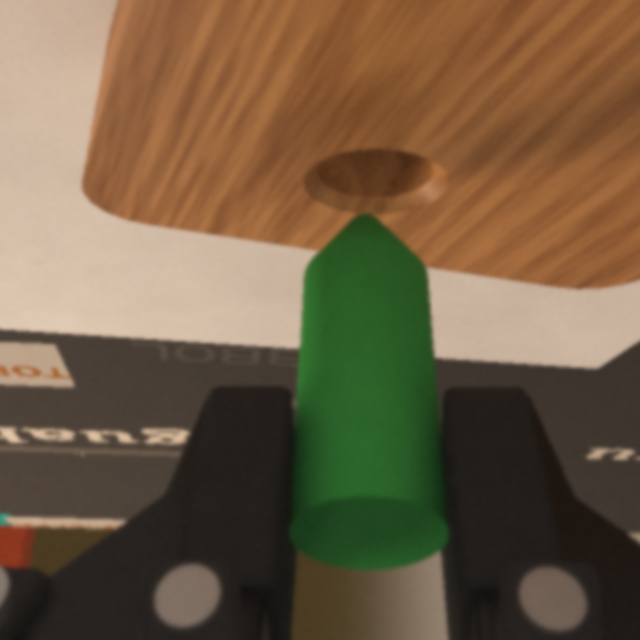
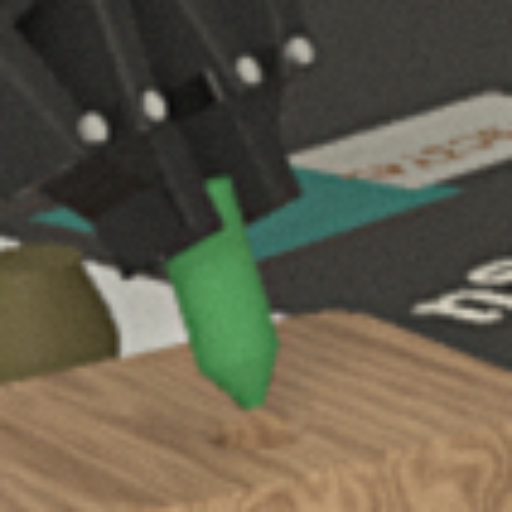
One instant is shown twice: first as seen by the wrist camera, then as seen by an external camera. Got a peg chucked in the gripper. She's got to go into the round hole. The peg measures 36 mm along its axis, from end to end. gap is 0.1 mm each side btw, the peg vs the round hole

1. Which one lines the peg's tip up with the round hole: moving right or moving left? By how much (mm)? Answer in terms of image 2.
0.0 mm

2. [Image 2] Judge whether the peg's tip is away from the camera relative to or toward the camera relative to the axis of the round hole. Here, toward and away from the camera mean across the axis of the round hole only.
toward

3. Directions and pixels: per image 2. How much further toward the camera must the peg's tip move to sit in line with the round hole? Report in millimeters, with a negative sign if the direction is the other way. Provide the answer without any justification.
-1.6

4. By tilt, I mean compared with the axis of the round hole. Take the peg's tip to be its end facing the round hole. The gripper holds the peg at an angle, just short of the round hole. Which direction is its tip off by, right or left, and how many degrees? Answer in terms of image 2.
Right, 14 degrees

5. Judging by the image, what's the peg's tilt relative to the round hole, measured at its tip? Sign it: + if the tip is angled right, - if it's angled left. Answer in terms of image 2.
14°

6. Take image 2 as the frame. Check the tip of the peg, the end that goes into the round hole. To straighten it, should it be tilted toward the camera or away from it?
Away from it

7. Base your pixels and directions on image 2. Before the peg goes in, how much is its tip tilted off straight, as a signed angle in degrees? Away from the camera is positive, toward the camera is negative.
-11°
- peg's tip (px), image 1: (365, 223)
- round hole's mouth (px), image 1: (375, 183)
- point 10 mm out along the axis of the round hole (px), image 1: (376, 262)
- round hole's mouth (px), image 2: (255, 432)
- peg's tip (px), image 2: (254, 406)
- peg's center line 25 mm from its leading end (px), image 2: (207, 255)
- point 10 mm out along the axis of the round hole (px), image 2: (252, 372)
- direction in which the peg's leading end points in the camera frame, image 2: [0.30, 0.95, -0.07]
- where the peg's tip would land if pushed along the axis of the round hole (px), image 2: (255, 435)
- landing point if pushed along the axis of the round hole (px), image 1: (365, 187)

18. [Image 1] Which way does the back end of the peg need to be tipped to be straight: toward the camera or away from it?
The back end needs to be tipped away from the camera.

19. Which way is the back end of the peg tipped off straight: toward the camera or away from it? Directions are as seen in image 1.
The back end is tipped toward the camera.
